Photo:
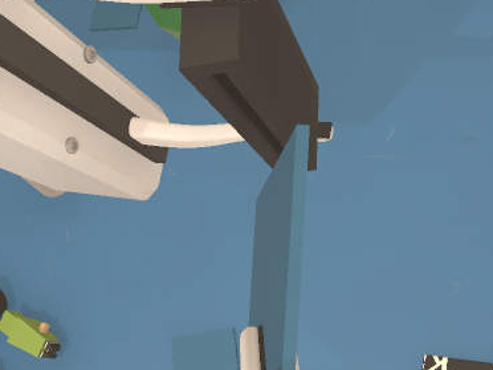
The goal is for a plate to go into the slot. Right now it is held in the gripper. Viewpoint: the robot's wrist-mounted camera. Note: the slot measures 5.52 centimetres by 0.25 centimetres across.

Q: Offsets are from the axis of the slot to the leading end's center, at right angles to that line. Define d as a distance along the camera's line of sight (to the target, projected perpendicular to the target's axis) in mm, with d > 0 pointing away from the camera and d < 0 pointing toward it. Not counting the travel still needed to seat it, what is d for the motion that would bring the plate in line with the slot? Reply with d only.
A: 6.1

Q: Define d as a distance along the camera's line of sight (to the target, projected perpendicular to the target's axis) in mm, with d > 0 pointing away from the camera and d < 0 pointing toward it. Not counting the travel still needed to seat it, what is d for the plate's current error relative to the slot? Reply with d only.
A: -6.1

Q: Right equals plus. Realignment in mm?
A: -3.4 mm
